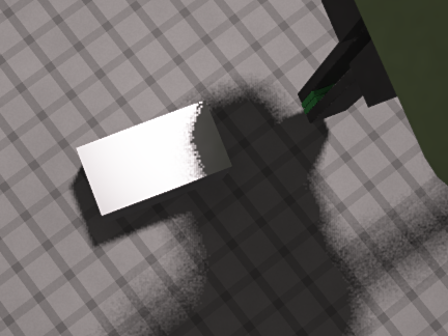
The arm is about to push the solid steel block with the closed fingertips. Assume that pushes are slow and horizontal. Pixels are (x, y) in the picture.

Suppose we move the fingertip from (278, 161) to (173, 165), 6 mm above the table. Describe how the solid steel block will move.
It slides along with almost no turn.
